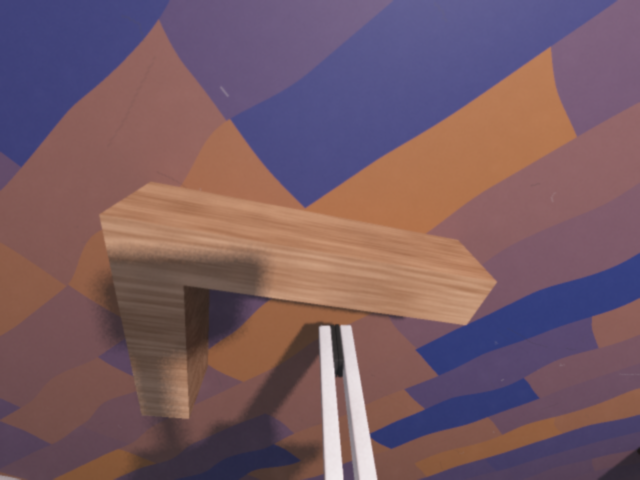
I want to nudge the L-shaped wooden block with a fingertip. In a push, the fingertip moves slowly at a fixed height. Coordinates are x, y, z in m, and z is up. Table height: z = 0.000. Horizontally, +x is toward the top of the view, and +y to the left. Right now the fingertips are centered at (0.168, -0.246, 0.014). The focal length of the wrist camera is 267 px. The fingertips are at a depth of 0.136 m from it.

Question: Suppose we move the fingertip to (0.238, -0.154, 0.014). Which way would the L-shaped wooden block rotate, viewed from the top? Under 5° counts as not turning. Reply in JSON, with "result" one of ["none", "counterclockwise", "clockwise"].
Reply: {"result": "none"}

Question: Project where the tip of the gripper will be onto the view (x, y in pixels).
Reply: (88, 207)

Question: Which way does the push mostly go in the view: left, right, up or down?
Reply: left

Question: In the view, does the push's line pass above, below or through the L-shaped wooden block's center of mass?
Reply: Through it
